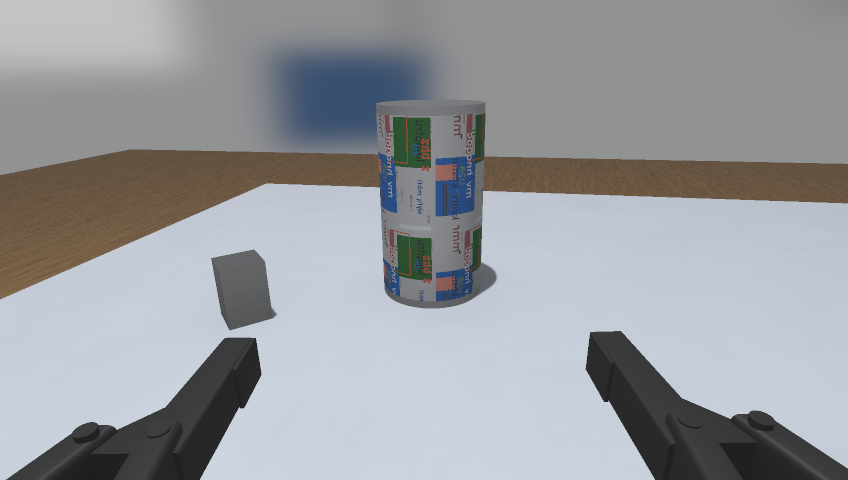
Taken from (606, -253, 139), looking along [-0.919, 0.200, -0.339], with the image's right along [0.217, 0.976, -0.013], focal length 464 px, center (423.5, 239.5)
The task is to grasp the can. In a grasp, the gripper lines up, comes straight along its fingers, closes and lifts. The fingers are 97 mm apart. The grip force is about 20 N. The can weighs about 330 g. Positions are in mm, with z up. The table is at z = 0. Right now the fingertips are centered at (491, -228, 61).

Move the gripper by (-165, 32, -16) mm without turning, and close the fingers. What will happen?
It's held firmly, and lifts cleanly.
